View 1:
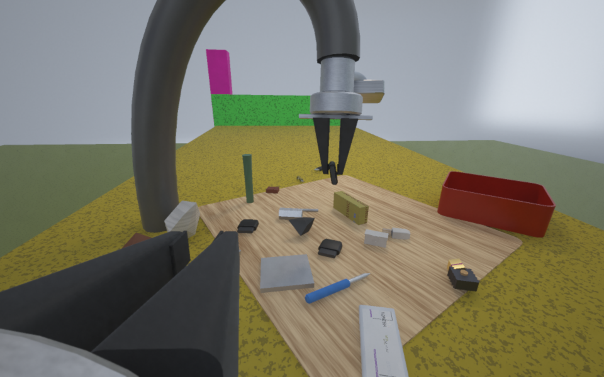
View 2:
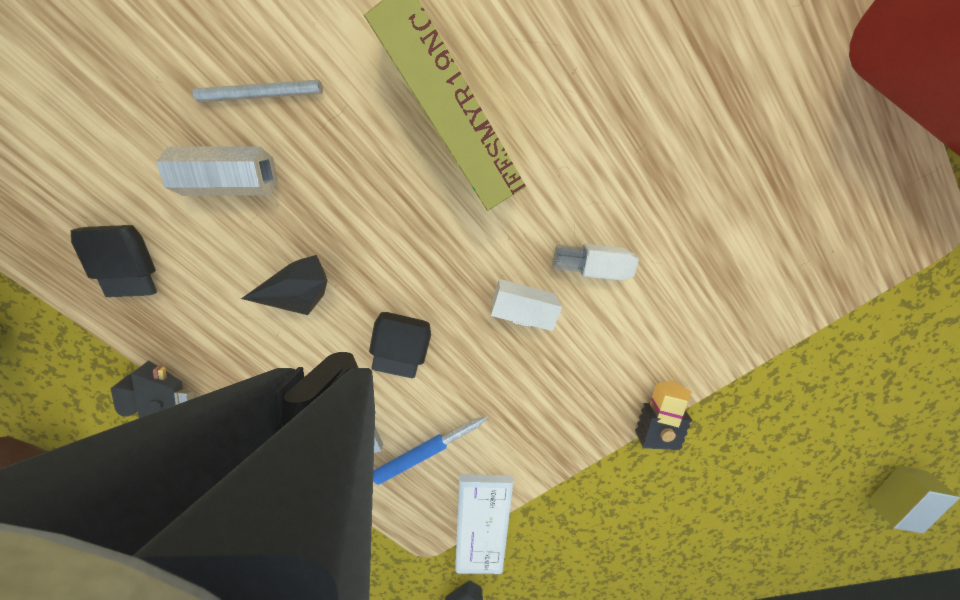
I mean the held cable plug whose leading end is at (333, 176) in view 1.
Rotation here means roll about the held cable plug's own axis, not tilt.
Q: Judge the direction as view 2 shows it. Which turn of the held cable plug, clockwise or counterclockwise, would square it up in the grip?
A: Counterclockwise
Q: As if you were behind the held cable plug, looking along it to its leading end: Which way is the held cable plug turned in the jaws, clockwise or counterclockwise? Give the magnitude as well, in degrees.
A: 11° clockwise
